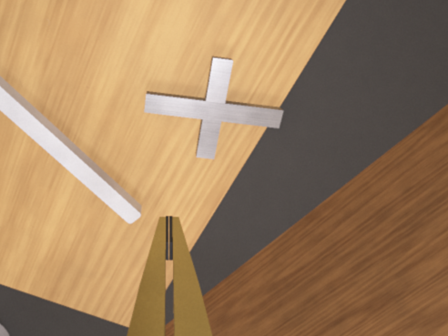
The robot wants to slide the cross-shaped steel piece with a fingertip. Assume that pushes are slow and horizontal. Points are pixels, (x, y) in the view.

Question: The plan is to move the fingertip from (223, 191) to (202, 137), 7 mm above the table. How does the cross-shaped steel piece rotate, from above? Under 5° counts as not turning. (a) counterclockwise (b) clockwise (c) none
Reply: b
